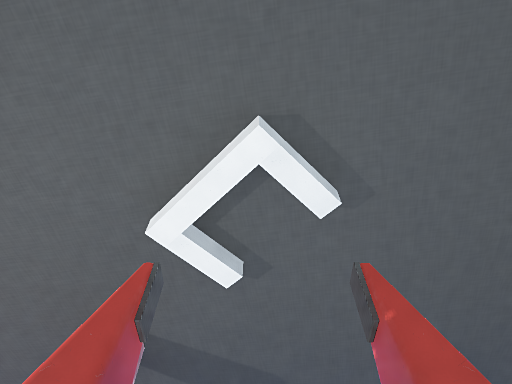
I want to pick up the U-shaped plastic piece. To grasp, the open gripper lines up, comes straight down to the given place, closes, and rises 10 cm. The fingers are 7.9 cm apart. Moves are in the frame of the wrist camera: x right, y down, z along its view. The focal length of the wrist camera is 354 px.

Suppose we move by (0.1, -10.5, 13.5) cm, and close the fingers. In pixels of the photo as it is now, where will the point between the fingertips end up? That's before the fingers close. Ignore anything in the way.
(257, 102)

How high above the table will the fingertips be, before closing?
0.8 cm

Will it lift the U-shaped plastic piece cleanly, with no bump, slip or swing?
No.

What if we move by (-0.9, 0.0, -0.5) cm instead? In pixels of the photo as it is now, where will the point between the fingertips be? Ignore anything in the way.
(234, 275)

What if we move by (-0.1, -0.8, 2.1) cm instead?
(253, 246)

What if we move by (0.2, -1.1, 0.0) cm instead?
(260, 246)

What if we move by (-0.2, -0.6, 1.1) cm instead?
(252, 253)
